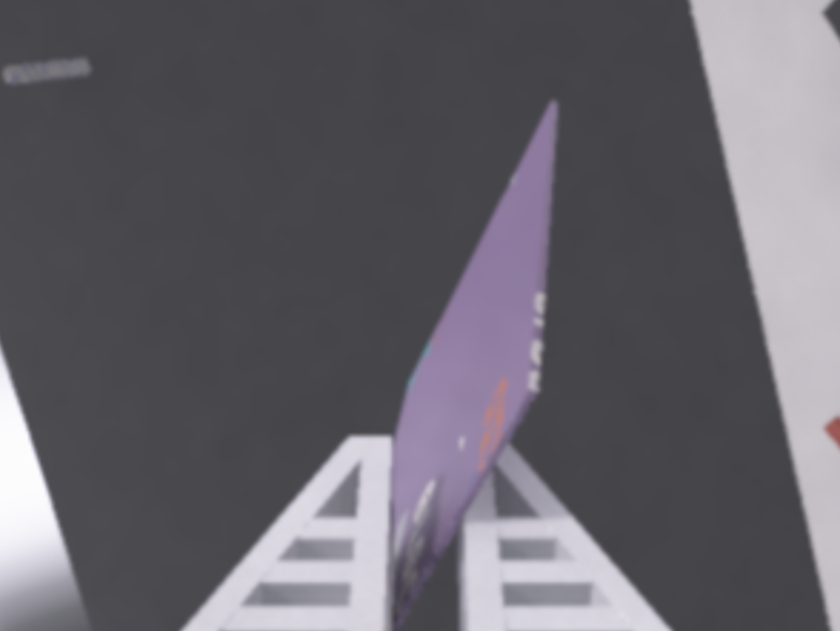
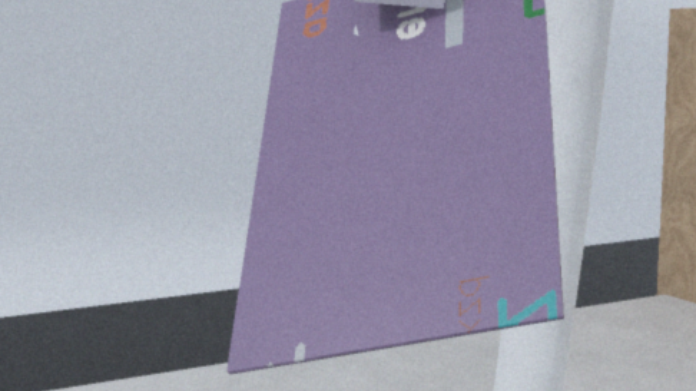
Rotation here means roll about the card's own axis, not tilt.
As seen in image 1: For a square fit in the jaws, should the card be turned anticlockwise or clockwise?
Anticlockwise
